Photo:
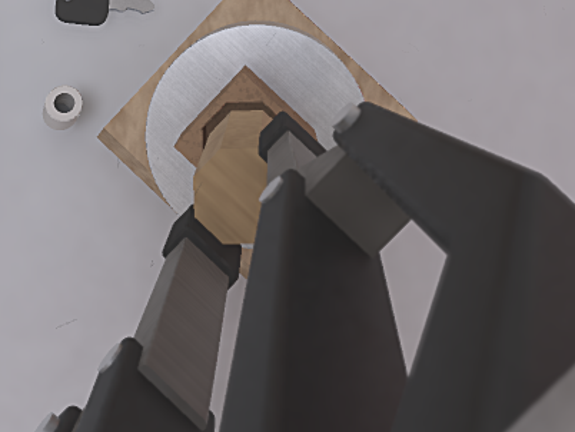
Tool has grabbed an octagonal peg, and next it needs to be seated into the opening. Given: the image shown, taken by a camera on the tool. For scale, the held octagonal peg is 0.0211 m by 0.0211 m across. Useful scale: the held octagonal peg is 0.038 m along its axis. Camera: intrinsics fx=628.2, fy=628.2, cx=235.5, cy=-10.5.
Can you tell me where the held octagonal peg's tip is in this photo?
x=248, y=148
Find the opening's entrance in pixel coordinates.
x=245, y=145
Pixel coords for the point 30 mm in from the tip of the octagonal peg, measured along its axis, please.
x=243, y=184
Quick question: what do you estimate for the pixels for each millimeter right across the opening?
3.5
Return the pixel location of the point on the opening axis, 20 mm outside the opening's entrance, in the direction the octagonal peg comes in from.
x=242, y=166
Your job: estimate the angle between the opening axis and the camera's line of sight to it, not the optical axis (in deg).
15 deg
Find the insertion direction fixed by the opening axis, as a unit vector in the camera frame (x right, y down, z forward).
[0.06, -0.02, 1.00]
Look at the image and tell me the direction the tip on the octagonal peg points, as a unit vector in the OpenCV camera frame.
[0.06, -0.03, 1.00]
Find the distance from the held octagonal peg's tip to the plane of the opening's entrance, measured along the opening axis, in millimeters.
4.1 mm
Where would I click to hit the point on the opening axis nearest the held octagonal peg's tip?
x=245, y=149
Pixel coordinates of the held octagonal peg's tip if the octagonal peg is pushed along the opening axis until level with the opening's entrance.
x=248, y=144
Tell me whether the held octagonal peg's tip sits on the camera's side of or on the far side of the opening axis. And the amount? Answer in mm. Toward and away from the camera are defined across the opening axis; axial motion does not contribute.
Camera's side, 0.4 mm
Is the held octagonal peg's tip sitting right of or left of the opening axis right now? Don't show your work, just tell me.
Right
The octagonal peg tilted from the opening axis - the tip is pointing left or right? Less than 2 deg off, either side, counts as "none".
none
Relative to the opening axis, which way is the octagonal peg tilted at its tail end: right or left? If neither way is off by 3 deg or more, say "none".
none
